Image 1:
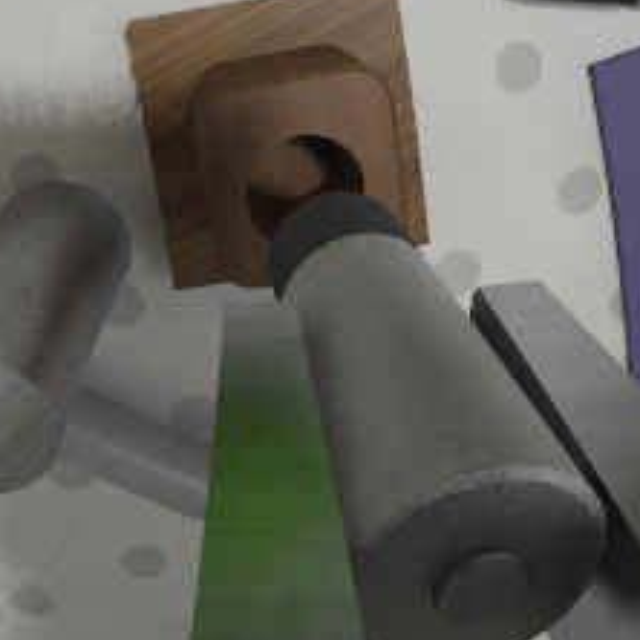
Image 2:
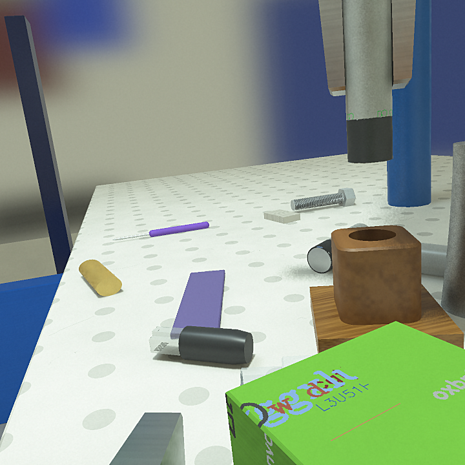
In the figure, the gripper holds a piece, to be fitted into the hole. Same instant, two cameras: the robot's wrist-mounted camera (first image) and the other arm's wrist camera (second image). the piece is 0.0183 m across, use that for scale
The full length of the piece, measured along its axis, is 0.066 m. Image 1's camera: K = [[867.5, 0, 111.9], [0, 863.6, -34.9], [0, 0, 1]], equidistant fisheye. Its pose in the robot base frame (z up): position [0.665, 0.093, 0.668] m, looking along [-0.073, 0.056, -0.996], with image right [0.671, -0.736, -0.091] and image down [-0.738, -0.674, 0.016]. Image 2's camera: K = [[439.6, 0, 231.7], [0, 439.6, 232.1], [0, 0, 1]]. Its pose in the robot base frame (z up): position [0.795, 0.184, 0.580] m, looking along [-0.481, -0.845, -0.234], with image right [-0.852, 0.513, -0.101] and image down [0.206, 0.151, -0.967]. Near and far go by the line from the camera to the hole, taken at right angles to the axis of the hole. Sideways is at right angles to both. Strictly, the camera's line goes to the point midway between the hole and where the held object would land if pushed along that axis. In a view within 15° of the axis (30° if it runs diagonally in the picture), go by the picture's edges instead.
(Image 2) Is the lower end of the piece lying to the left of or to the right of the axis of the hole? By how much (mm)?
0.0 mm
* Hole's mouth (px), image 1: [306, 193]
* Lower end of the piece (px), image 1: [337, 256]
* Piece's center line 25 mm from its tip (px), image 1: [373, 335]
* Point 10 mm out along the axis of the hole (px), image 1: [314, 210]
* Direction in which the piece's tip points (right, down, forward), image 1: [0.10, -0.01, 1.00]
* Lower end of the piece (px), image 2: [369, 160]
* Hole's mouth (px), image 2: [372, 234]
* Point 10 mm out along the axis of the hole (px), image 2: [371, 212]
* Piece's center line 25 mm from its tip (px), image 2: [368, 99]
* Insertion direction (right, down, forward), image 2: [0.10, 0.97, 0.23]
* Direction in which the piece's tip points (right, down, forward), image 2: [0.10, 0.97, 0.24]
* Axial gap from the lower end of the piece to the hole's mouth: 32.7 mm
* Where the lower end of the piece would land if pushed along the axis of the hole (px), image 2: [372, 235]
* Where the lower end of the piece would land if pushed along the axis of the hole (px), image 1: [306, 190]

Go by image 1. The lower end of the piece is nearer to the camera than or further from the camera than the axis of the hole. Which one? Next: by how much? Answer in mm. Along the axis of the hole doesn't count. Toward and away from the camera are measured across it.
0.4 mm nearer
